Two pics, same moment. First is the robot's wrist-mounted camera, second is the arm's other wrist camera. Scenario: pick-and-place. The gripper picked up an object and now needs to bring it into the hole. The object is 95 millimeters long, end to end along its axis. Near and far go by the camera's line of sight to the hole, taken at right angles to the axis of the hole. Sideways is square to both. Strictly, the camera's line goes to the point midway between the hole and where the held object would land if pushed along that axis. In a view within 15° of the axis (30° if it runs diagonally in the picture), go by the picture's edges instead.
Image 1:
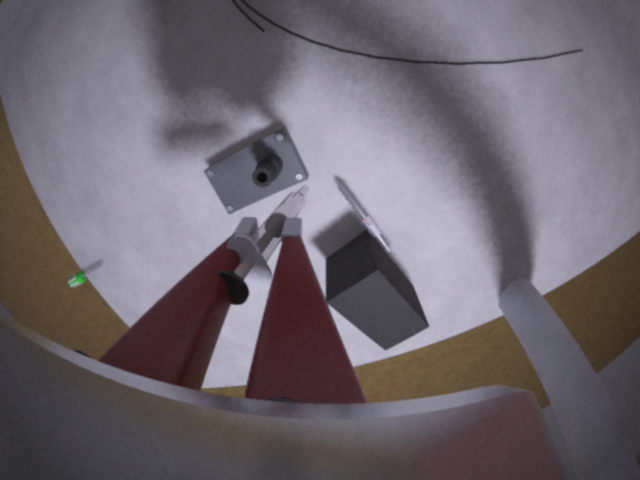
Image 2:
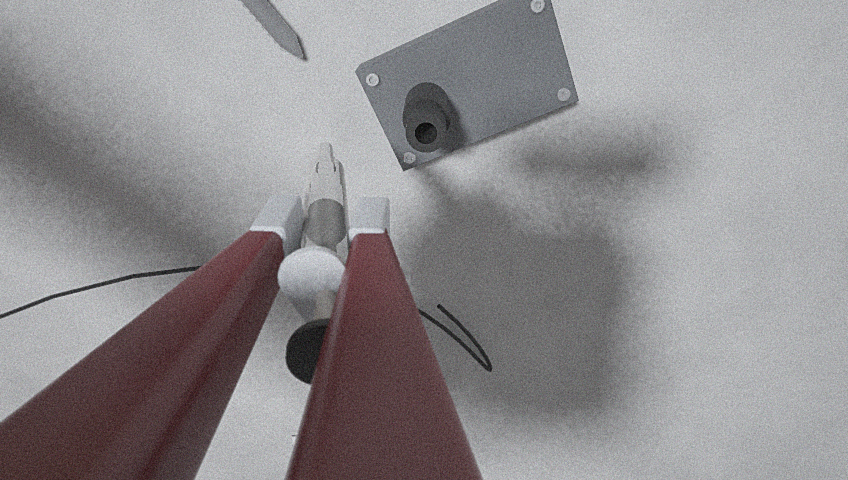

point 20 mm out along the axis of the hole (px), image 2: [425, 153]
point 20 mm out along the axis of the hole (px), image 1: [255, 186]
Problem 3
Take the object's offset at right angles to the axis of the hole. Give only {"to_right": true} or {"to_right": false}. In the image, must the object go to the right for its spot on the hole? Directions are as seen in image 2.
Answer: {"to_right": true}
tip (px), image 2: [325, 148]
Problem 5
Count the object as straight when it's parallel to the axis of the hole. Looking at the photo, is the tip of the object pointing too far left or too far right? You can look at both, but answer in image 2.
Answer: It's pointing too far left.
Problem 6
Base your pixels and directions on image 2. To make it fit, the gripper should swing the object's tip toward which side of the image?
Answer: Right
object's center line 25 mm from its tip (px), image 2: [325, 179]
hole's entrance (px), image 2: [426, 133]
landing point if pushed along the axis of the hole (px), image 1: [307, 179]
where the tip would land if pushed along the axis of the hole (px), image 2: [336, 128]
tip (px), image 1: [305, 188]
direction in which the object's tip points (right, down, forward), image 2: [-0.17, -0.49, 0.85]
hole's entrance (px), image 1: [262, 177]
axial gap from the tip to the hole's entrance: 21.0 mm
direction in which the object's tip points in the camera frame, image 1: [0.20, -0.48, 0.85]
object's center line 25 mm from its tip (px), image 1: [293, 203]
